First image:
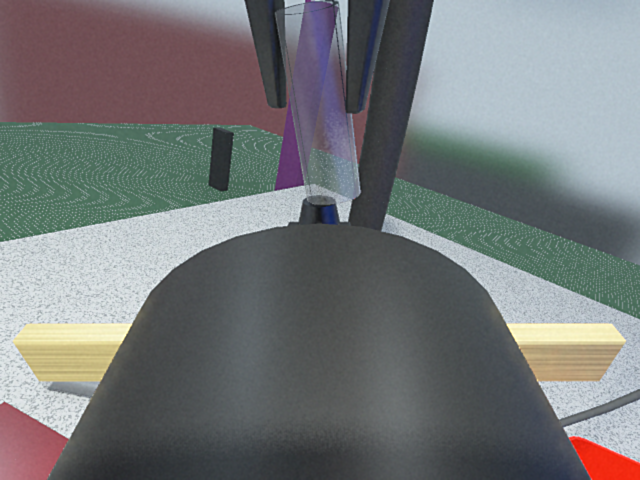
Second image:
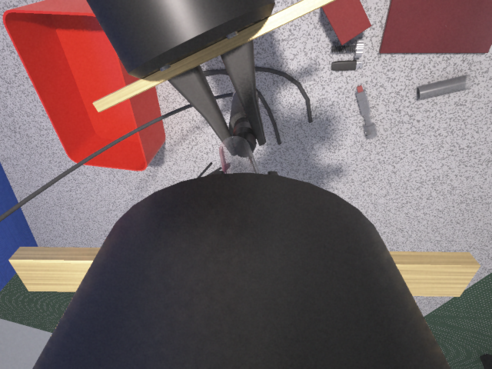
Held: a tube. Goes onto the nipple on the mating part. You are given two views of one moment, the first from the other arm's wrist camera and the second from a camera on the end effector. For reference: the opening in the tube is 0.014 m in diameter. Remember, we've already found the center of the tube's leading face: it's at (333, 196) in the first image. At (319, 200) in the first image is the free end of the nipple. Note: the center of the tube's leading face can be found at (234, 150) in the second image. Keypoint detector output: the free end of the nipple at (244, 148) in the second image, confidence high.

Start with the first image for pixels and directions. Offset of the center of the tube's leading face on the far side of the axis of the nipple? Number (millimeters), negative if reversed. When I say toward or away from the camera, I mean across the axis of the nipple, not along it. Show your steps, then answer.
The first image: leading end at (333, 196), nipple at (319, 200)
The second image: leading end at (234, 150), nipple at (244, 148)
Let g be the gap along the axis, d the offset away from the first image's camera, and s the offset to the right in the first image
s ≈ 4.6 mm
In the first image it looks 1.5 mm out along the axis: 0.93 g + 0.36 d - 0.01 s = 1.5
In the second image it looks 0.9 mm out along the axis: 0.45 g + 0.82 d + 0.36 s = 0.9
Solving: g = 2.6 mm, d = -2.3 mm
=> -2.3
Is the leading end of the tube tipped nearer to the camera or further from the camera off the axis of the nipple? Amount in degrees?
Nearer, 3 degrees
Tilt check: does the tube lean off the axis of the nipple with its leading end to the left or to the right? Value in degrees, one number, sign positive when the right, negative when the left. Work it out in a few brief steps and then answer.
Leading end at (333, 196)
50 mm back along its center line: (307, 12)
If it were straight, that would be at (337, 8)
The difference has a component of 29.8 px to the left
At about 3.92 px/mm, that's 29.8 / 3.92 = 7.6 mm
Its back end leans asin(7.6 / 50) = 9° that way, so its leading end points to the right
=> 9
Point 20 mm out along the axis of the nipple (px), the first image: (319, 137)
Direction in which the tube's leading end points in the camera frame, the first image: [0.15, 0.90, 0.40]
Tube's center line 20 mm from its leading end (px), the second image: (239, 169)
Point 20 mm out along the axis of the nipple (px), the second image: (243, 167)
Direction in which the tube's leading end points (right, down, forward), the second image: [-0.15, -0.55, 0.82]
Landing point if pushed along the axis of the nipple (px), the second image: (234, 148)
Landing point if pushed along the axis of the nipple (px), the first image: (333, 203)
